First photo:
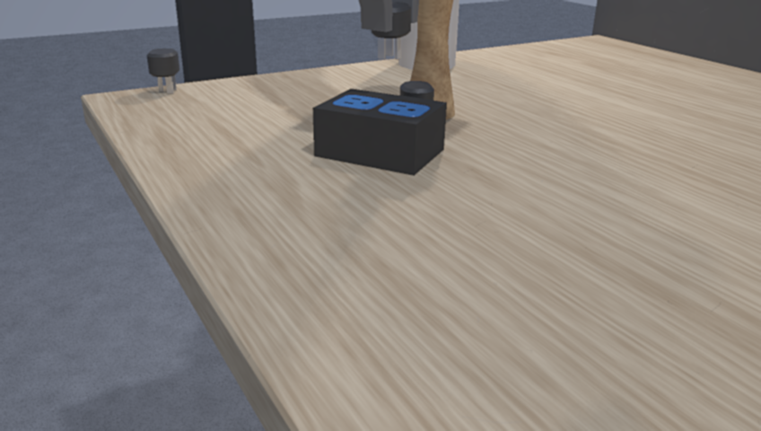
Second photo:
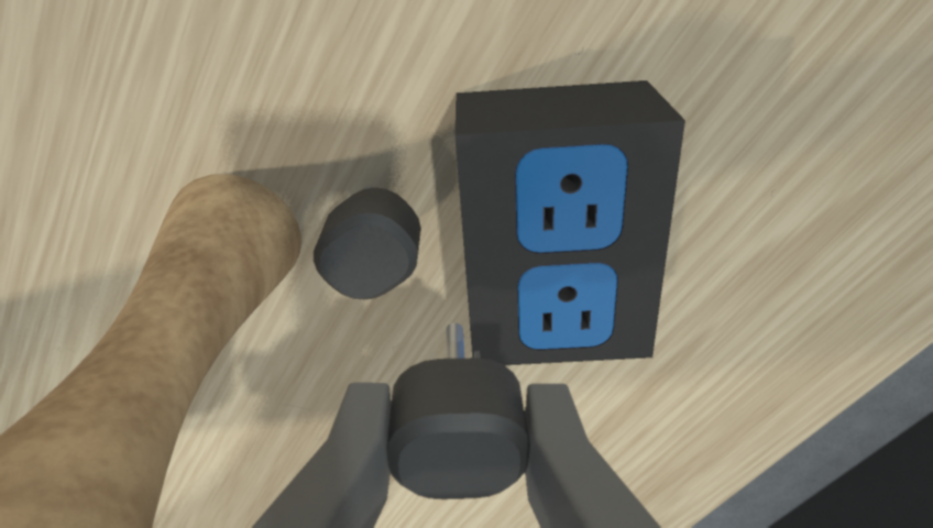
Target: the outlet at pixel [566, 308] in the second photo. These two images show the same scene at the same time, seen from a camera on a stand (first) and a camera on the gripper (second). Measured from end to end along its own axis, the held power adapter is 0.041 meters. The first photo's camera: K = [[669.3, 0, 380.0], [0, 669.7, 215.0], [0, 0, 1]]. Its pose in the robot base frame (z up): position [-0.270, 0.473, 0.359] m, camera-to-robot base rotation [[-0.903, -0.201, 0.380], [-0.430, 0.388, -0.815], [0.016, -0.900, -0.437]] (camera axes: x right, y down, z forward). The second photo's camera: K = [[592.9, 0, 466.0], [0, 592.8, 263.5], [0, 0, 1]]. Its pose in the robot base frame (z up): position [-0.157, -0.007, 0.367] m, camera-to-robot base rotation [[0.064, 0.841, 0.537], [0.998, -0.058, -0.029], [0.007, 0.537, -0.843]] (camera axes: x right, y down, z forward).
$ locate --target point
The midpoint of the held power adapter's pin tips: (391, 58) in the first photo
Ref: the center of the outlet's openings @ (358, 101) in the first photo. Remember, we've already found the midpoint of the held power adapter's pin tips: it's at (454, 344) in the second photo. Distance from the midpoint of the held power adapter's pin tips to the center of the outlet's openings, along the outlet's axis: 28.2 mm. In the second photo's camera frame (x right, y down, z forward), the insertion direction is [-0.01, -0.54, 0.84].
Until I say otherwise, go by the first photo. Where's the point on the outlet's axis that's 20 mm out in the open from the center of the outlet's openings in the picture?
(358, 76)
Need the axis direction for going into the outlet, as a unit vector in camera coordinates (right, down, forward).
[-0.02, 0.90, 0.44]
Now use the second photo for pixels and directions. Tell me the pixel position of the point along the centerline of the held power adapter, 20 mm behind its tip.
(456, 396)
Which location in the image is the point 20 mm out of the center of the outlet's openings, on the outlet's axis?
(576, 348)
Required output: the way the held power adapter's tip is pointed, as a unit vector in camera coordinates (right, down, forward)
[-0.05, -0.54, 0.84]
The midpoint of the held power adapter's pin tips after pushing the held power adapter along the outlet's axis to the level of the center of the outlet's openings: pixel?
(455, 287)
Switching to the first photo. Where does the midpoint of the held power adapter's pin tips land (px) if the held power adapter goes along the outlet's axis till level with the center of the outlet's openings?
(390, 92)
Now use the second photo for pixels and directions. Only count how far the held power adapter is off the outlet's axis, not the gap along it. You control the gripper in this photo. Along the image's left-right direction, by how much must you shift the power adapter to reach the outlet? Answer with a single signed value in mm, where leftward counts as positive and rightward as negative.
-35.0 mm
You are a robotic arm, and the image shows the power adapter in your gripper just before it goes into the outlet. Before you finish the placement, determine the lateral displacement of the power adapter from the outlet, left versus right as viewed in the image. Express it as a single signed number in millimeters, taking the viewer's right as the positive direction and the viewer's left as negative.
-35.0 mm
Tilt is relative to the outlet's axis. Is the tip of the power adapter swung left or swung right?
It's swung left.
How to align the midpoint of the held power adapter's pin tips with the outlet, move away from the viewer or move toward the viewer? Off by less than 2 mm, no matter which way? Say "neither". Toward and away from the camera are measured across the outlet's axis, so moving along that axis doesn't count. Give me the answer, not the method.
Away
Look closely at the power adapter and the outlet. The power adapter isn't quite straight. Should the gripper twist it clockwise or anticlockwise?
anticlockwise
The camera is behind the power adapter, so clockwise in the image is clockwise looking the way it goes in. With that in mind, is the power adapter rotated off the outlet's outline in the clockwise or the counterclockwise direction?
It's rotated off in the clockwise direction.
